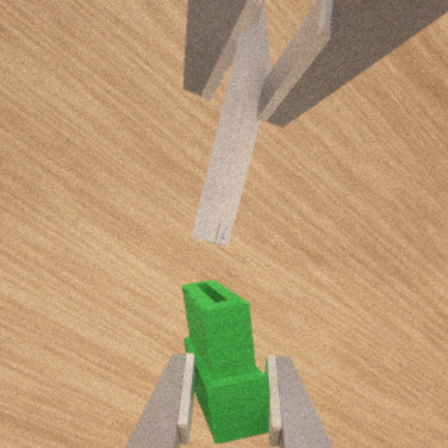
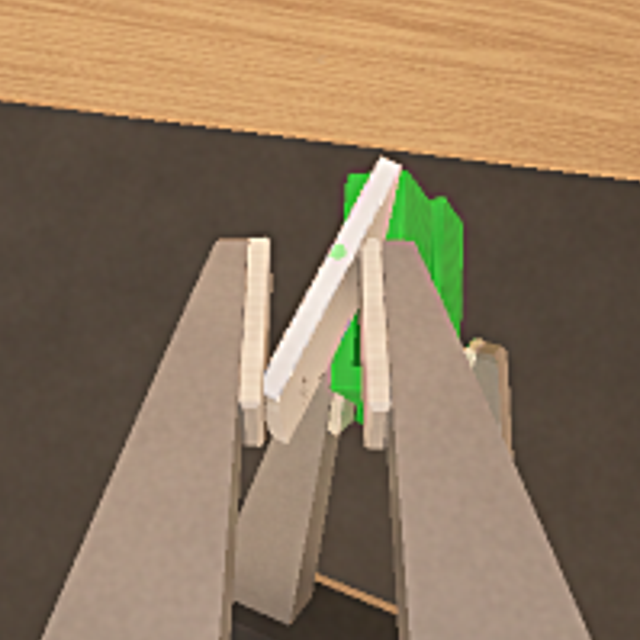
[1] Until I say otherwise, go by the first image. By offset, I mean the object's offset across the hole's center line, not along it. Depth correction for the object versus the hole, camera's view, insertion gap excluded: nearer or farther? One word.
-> farther

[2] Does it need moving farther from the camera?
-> Yes.

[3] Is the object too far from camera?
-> No

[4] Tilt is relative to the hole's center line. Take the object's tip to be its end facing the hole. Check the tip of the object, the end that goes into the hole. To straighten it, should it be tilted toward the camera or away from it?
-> Away from it

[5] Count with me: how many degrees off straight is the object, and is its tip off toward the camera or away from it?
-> 3 degrees, toward the camera.

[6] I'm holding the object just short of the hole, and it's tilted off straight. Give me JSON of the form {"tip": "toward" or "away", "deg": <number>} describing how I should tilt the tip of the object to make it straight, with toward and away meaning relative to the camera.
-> {"tip": "away", "deg": 3}

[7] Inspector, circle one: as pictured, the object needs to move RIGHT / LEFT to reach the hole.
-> Left

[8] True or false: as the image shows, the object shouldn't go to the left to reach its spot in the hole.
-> False

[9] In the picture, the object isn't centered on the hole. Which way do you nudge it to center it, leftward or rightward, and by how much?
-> Leftward, 1.7 mm

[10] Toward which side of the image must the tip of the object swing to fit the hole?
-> Right

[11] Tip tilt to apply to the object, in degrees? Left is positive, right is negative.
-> -22°
